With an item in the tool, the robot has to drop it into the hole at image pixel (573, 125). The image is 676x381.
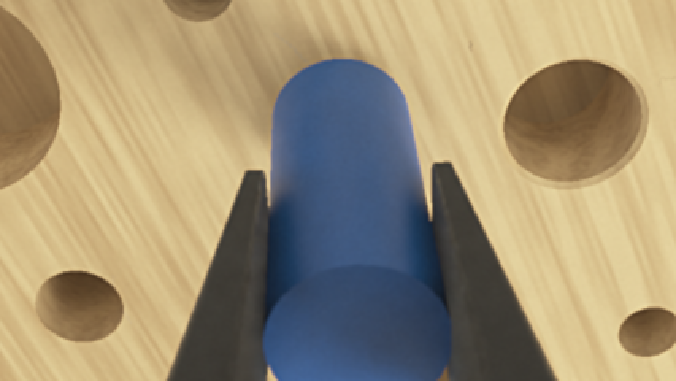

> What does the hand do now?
Move the item 34.9 mm to the right and 12.4 mm away from the viewer. Then push it straight in.
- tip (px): [340, 121]
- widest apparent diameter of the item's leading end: 137 px
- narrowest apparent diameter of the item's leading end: 121 px
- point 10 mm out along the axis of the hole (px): [587, 155]
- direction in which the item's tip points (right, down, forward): [-0.01, -0.46, 0.89]
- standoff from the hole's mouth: 3.0 mm
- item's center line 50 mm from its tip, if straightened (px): [351, 317]
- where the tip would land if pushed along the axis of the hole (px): [340, 112]
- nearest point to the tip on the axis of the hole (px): [577, 133]
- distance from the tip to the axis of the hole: 37.1 mm
